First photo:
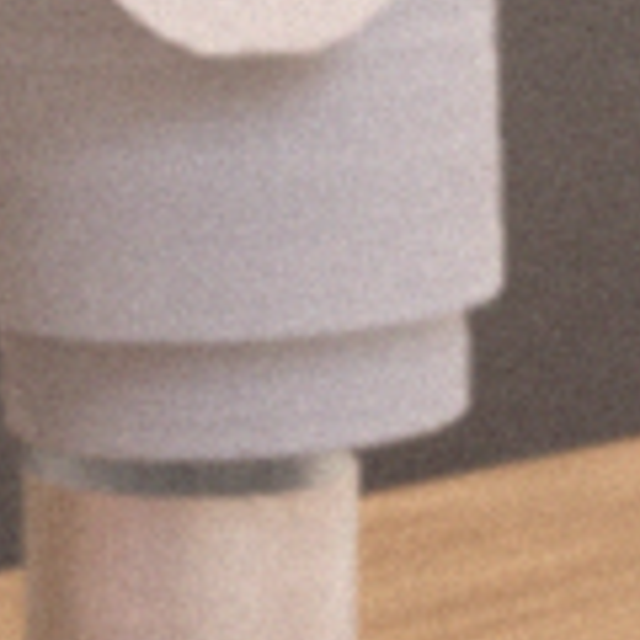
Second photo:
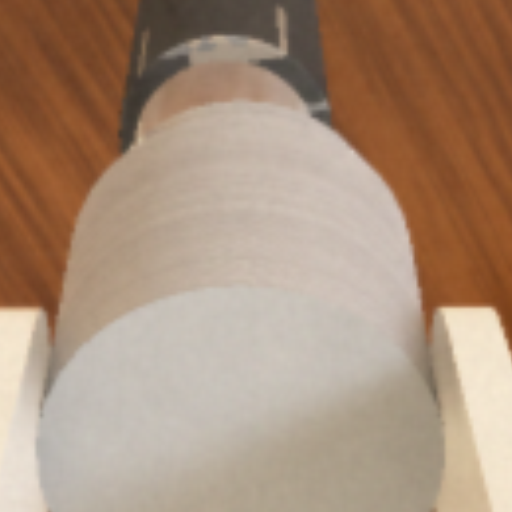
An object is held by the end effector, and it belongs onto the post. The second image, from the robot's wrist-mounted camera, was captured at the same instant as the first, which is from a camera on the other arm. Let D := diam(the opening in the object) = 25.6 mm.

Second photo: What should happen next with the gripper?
Swing the object's tail end 3 degrees nearer to the camera, pivoting on its leading end. Move the object 2 mm to the left and 3 mm further from the camera. Then guide it straight on.
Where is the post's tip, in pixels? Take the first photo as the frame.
(190, 434)
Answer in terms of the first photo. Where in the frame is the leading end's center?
(236, 412)
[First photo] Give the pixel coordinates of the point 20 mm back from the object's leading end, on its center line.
(224, 132)
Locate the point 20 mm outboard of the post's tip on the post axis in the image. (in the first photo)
(193, 156)
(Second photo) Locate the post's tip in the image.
(224, 241)
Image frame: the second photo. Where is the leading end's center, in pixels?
(240, 225)
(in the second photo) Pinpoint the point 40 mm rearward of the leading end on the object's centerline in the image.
(240, 450)
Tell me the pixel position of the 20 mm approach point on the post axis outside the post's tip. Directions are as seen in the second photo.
(222, 332)
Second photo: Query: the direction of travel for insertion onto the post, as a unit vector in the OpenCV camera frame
[0.00, -0.33, 0.95]
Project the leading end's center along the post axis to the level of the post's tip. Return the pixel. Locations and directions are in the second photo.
(240, 217)
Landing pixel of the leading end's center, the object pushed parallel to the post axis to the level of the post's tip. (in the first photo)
(236, 440)
